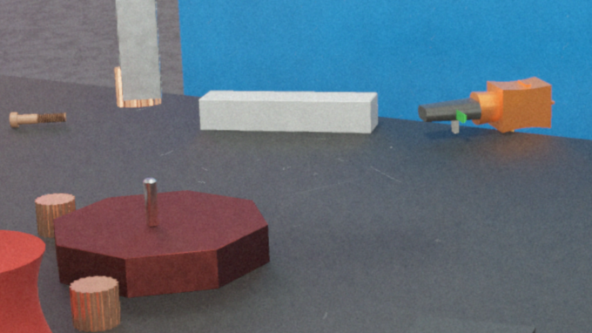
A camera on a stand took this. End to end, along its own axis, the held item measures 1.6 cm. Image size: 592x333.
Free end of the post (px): [149, 178]
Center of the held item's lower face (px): [139, 104]

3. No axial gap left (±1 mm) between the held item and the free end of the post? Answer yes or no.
No
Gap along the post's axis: 31 mm
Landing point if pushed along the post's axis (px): [144, 176]

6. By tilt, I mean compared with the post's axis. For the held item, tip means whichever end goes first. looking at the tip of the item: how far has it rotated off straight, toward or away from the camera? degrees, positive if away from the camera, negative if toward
-6°

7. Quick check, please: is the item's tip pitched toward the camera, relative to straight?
Yes

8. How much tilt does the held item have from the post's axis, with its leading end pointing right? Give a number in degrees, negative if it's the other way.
0

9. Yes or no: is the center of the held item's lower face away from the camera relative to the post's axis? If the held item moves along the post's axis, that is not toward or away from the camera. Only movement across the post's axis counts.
Yes
